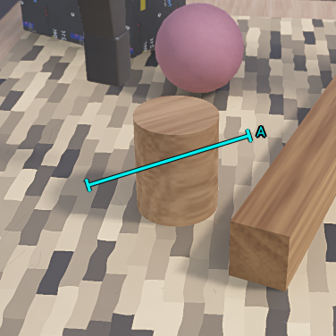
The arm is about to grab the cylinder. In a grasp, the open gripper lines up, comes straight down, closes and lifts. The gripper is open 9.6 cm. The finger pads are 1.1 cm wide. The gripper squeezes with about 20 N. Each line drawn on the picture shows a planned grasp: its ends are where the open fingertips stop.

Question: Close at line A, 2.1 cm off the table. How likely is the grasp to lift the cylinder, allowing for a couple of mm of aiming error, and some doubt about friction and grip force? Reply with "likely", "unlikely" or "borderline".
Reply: likely
